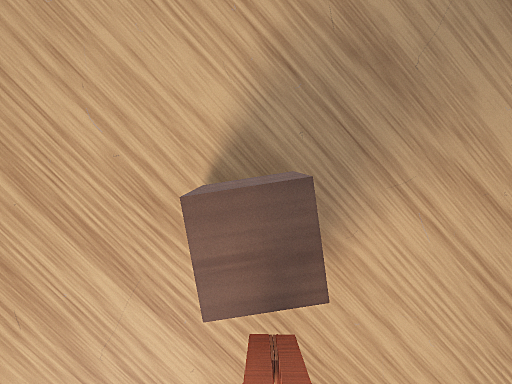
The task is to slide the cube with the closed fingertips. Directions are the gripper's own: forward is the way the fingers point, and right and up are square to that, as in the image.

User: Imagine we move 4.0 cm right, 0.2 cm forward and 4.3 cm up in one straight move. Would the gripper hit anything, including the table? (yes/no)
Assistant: yes

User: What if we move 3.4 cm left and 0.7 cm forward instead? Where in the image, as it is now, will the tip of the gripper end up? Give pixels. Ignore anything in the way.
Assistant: (198, 334)

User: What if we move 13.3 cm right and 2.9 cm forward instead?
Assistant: (502, 311)

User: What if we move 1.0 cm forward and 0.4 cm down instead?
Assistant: (270, 339)

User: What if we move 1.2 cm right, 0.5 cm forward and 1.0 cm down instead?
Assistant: (295, 356)

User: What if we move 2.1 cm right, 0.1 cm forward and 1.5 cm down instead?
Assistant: (315, 373)
